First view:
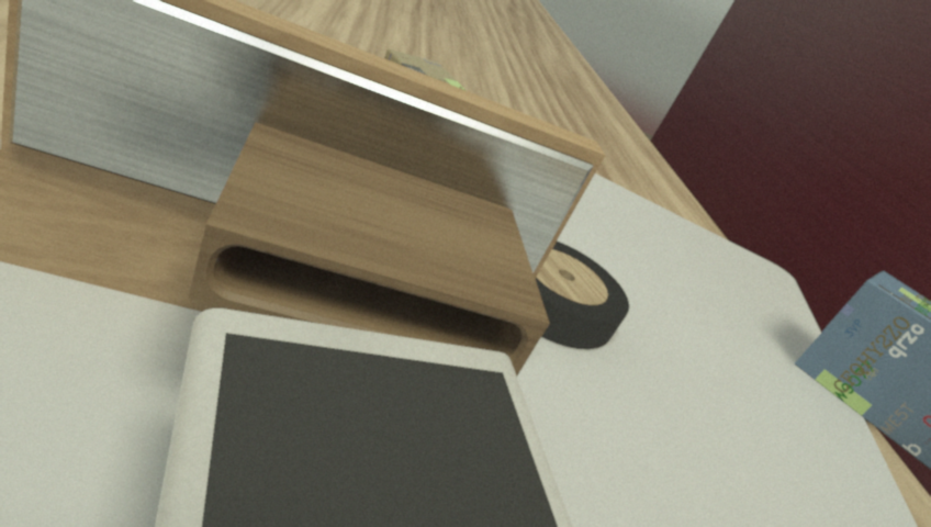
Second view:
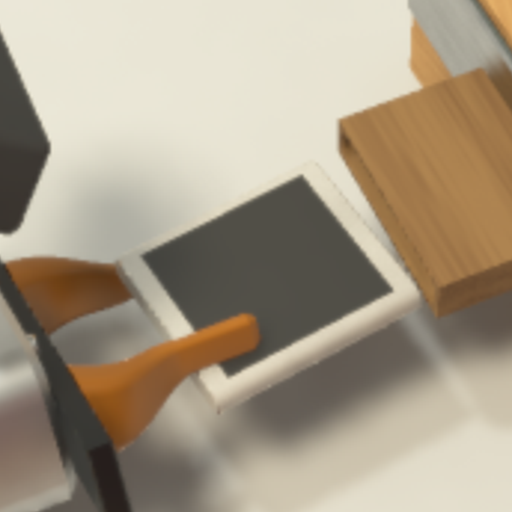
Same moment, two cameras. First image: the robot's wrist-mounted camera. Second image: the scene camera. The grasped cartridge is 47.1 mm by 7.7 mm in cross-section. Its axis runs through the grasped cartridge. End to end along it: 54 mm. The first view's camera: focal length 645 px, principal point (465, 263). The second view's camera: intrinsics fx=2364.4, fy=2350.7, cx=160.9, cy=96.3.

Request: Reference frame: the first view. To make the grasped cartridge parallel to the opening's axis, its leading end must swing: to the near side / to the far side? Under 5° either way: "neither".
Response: neither

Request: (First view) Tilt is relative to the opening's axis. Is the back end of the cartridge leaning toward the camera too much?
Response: No

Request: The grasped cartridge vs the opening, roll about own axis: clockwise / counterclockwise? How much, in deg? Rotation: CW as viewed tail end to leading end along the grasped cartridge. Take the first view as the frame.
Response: 1° counterclockwise

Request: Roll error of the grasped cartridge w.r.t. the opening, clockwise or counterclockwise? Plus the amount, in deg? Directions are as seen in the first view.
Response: 1° counterclockwise

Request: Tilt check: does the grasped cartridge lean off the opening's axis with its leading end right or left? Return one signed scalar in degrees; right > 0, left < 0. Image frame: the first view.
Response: -7

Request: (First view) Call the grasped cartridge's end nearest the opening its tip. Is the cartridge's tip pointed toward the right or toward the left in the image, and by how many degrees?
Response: Toward the left, 7°

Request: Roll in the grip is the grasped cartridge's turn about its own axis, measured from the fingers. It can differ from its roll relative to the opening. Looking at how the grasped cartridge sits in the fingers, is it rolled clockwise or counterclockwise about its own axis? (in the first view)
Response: Clockwise

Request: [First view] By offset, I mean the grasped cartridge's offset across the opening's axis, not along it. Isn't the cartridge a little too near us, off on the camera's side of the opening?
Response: No
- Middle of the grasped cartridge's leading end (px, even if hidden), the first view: (364, 349)
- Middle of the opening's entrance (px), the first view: (377, 311)
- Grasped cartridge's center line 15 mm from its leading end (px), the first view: (374, 430)
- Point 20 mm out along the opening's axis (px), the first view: (374, 408)
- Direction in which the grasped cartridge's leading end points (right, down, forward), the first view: [-0.21, -0.58, 0.79]
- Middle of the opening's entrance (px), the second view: (386, 217)
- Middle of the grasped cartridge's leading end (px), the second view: (365, 231)
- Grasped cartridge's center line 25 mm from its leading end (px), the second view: (273, 279)
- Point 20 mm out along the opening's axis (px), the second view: (307, 246)
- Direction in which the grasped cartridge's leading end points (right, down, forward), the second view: [0.87, -0.42, 0.27]
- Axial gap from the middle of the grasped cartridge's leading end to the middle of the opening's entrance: 5.0 mm
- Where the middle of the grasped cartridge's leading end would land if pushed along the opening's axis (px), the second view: (385, 224)
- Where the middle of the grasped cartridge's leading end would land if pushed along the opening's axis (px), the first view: (365, 328)

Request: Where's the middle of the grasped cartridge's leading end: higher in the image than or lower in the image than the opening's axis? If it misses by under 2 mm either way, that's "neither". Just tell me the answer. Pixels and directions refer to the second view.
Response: neither

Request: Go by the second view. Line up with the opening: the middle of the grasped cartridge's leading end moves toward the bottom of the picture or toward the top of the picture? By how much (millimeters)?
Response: 1.4 mm up
